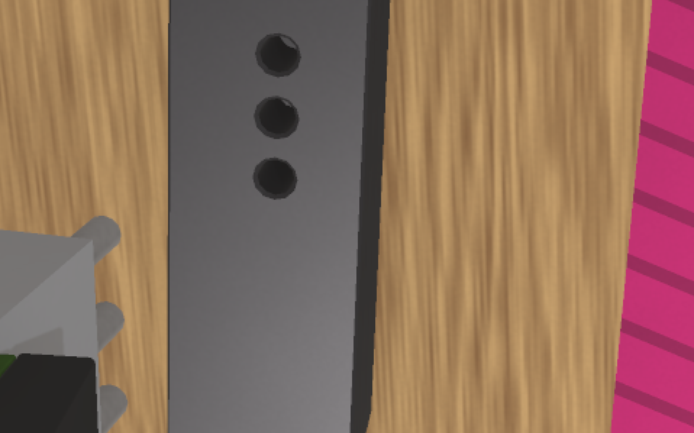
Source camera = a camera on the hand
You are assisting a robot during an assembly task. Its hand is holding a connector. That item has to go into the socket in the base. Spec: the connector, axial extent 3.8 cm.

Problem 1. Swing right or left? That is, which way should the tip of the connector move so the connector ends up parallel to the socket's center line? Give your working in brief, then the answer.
Tip at (107, 318)
10 mm back along its center line: (53, 372)
If it were straight, that would be at (66, 374)
The difference has a component of 13.2 px left
At about 12.16 px/mm, that's 13.2 / 12.16 = 1.1 mm
Its back end leans asin(1.1 / 10) = 6° that way, so its tip points right
Final answer: left
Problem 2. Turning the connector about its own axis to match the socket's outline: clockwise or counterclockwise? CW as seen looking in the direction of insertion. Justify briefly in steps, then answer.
Across its tip, its midline runs from (91, 316) to (123, 319)
Matched to the socket, that would run from (91, 315) to (123, 320)
So it's rolled about 2° counterclockwise
Final answer: clockwise
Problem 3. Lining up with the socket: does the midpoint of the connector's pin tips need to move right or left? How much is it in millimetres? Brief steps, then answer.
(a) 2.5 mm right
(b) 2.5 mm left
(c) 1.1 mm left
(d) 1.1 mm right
Tip at (107, 318), socket at (276, 117)
Gap along the axis ≈ 54.8 mm
Pushed straight in, it lands at (256, 115)
Its miss has a component of 20.3 px left
Scale that way ≈ 8.06 px/mm
Offset = 20.3 / 8.06 = 2.5 mm
Final answer: a
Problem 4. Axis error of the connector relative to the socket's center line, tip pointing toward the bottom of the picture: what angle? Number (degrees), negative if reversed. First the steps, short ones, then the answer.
Tip at (107, 318)
10 mm back along its center line: (53, 372)
If it were straight, that would be at (66, 374)
The difference has a component of 1.3 px toward the top of the picture
At about 11.22 px/mm, that's 1.3 / 11.22 = 0.1 mm
Its back end leans asin(0.1 / 10) = 1° that way, so its tip points toward the bottom of the picture
Final answer: 1
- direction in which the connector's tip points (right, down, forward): [0.17, -0.26, 0.95]
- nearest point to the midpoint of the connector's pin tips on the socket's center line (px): (135, 320)
